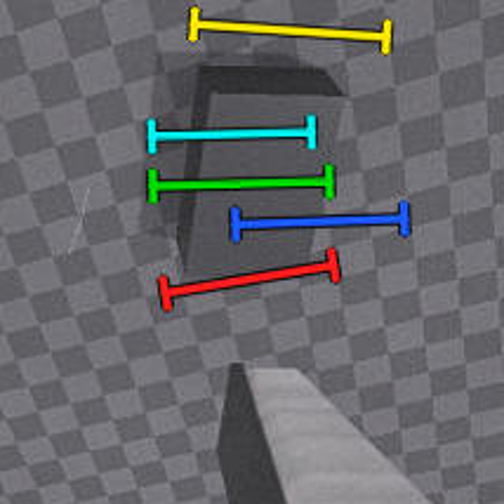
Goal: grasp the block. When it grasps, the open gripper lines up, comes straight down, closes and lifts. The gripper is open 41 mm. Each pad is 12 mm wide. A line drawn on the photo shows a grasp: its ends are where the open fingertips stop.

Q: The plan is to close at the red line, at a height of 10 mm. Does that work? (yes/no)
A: no
